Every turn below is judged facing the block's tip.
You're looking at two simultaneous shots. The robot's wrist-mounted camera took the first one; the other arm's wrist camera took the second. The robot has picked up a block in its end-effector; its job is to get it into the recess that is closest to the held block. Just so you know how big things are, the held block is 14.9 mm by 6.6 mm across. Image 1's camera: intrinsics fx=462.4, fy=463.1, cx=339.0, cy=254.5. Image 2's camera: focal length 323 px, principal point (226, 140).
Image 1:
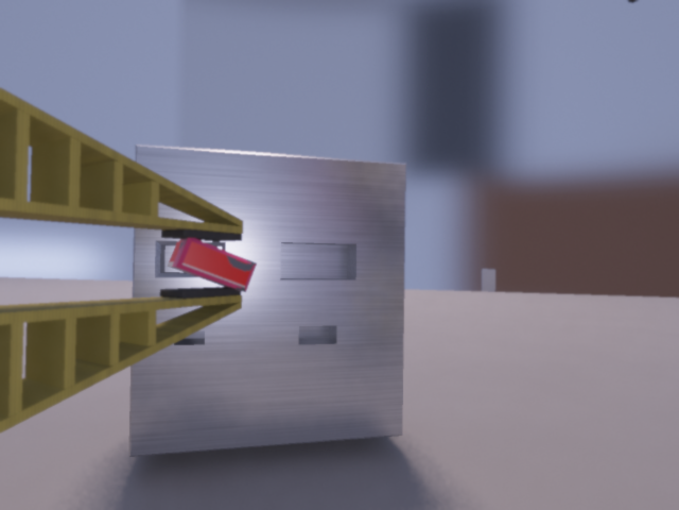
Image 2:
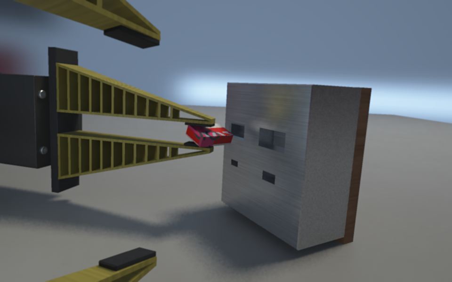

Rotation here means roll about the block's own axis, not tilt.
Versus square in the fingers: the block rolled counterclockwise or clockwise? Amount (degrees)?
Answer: counterclockwise, 20°

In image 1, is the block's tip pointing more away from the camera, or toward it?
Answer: away

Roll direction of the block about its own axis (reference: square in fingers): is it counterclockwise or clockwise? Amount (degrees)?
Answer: counterclockwise, 20°
